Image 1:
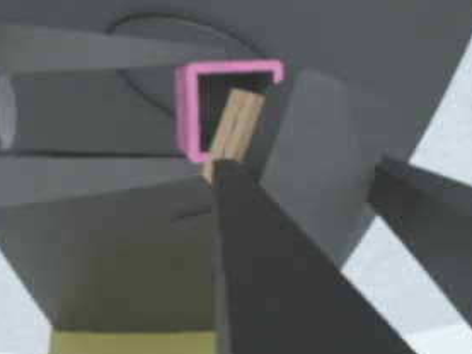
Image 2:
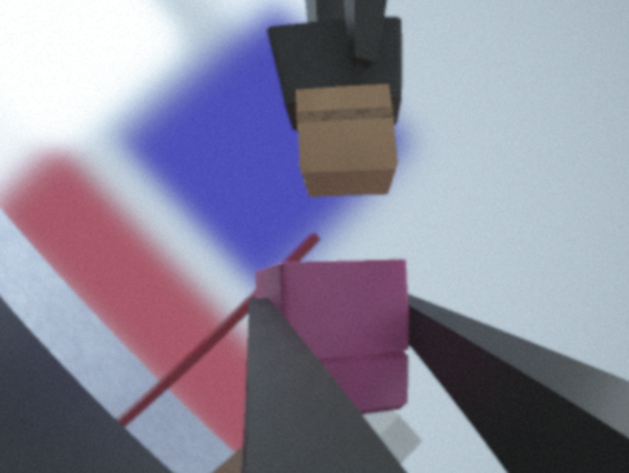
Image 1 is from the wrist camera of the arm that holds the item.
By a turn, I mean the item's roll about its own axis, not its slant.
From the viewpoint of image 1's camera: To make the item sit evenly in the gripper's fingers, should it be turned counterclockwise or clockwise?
counterclockwise
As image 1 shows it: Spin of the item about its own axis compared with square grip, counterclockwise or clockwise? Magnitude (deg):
clockwise, 22°
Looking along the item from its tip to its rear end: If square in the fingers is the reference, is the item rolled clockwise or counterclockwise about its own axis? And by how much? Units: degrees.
counterclockwise, 22°
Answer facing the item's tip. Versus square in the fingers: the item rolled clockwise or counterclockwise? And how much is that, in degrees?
counterclockwise, 22°
